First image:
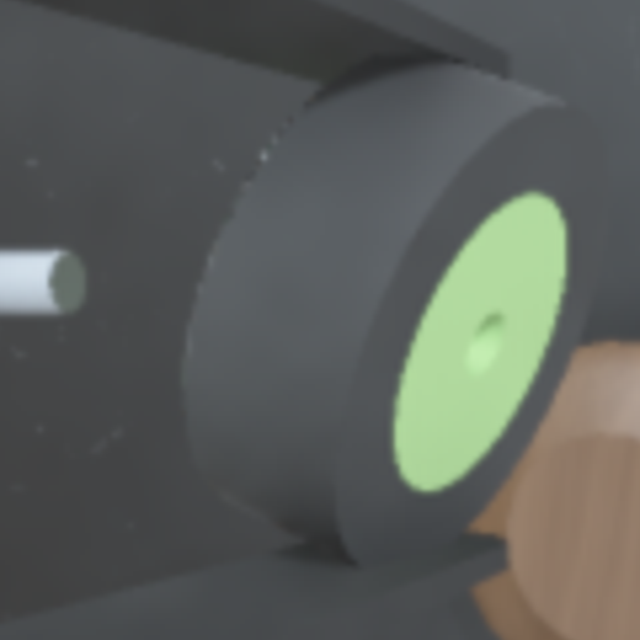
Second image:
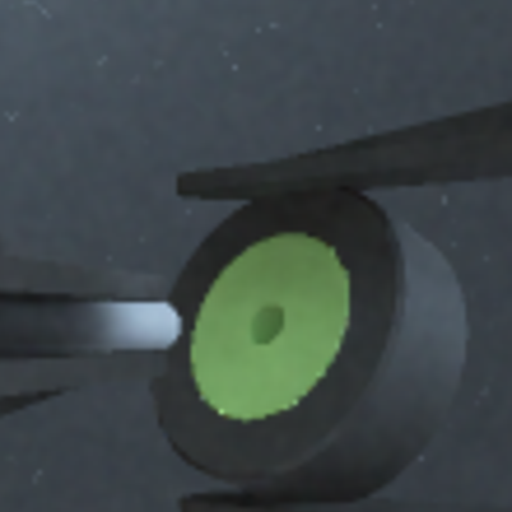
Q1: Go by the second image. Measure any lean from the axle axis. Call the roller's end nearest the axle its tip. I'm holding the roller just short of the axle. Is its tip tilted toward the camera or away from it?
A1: Away from the camera.
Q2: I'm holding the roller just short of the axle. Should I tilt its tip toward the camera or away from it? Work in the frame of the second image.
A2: Toward the camera.
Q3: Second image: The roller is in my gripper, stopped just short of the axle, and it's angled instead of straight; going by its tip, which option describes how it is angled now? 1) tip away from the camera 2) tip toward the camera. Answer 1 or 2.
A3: 1
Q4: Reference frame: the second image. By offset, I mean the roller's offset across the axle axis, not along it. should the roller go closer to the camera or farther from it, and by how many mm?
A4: closer to the camera, 3.5 mm
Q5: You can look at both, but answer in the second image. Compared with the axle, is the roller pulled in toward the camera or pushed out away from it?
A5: Pushed out
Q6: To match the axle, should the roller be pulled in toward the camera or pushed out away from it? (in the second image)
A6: Pulled in
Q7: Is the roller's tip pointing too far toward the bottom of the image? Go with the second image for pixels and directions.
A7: No
